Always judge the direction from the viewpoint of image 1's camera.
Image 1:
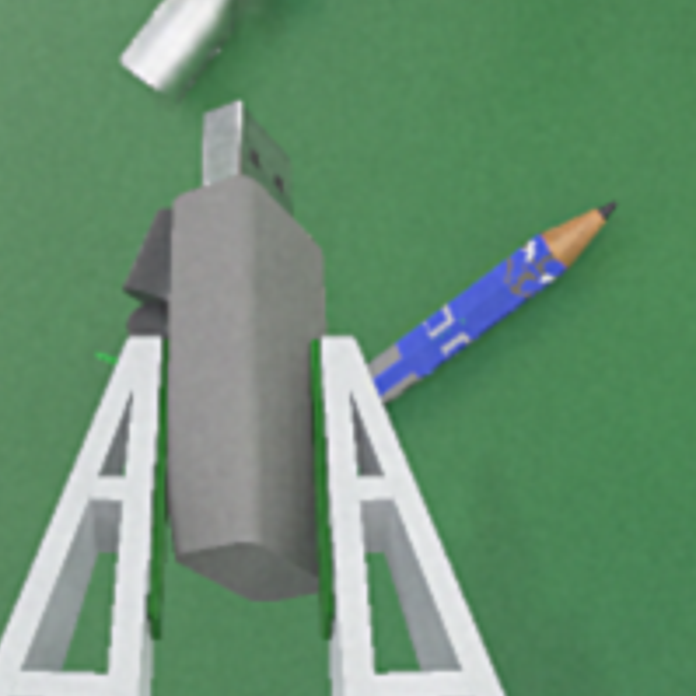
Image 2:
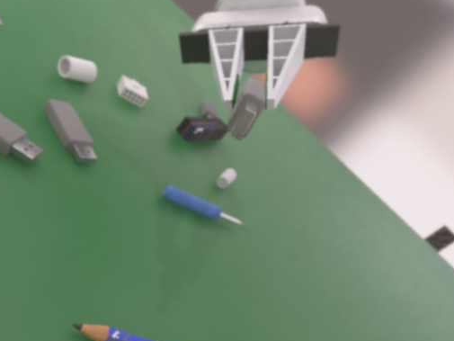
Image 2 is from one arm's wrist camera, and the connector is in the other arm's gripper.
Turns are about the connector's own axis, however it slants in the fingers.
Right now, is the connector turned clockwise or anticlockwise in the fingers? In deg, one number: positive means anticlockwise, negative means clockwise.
+30
